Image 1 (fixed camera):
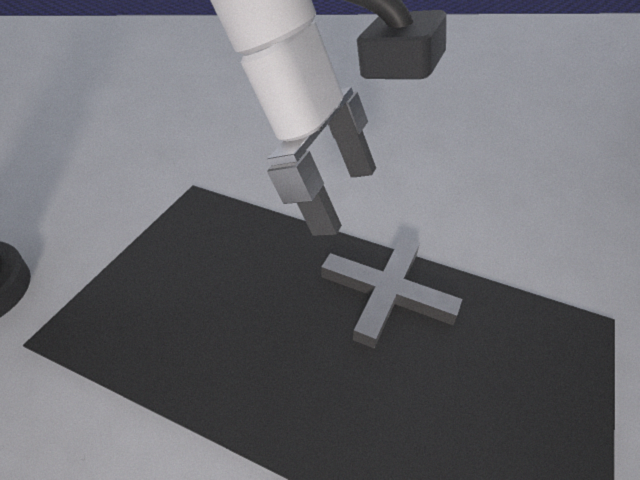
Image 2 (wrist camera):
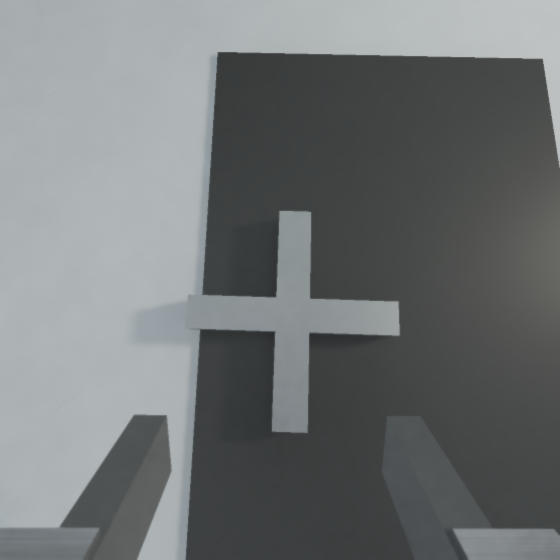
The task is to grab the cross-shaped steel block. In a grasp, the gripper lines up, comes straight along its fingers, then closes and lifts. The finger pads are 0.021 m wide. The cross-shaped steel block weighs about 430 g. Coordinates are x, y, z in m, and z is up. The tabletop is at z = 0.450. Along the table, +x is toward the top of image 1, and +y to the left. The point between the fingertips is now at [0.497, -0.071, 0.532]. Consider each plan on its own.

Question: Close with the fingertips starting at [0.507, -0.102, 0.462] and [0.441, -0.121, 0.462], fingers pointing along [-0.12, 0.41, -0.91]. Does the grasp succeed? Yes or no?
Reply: No

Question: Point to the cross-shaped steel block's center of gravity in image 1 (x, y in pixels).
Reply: [388, 287]

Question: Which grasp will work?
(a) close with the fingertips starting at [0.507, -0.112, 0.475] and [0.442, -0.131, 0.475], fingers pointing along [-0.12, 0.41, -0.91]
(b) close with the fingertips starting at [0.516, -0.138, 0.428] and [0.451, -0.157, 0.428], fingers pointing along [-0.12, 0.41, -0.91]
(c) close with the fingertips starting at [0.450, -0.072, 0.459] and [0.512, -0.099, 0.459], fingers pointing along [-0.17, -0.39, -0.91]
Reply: (c)

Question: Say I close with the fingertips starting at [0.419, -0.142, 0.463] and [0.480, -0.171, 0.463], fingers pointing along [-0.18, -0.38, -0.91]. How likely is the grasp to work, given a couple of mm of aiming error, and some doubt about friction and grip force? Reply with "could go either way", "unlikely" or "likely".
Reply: could go either way

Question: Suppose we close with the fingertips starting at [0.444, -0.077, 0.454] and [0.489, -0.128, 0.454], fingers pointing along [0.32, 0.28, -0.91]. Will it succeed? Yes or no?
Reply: No

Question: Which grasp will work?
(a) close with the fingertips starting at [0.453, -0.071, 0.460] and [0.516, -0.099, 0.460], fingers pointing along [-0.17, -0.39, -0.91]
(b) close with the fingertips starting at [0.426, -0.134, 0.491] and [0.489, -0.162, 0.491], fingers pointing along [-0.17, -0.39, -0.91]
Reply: (a)

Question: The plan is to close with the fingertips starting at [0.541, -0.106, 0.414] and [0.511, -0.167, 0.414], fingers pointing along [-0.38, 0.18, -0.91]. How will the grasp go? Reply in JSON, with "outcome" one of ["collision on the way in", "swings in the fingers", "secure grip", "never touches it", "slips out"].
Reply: {"outcome": "collision on the way in"}
